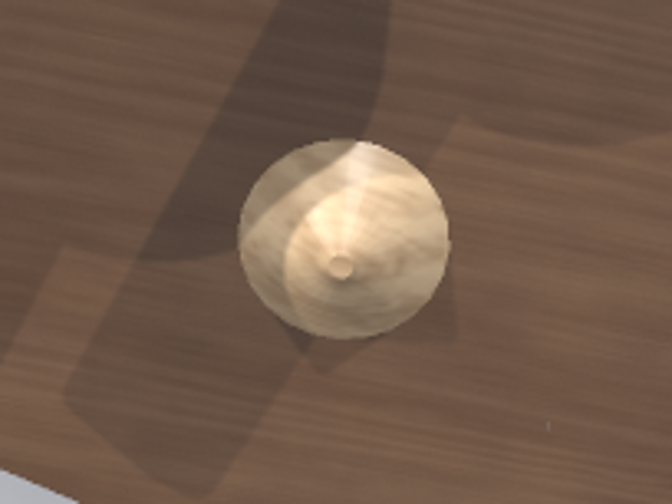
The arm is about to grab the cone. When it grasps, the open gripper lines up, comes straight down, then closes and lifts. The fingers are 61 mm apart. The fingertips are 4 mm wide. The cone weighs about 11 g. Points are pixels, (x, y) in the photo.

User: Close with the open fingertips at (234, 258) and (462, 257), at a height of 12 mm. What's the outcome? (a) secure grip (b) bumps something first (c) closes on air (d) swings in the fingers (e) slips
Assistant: e
